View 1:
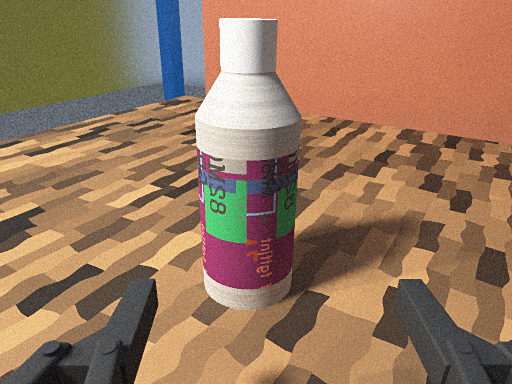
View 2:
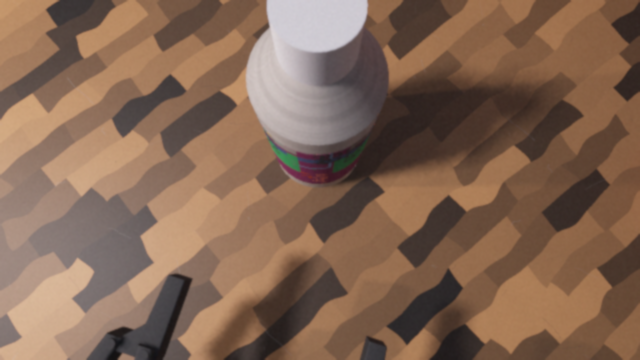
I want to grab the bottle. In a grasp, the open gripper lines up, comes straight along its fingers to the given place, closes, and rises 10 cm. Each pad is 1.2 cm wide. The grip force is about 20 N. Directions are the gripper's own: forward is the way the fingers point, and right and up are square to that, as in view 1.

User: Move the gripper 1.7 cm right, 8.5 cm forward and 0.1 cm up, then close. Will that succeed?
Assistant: No
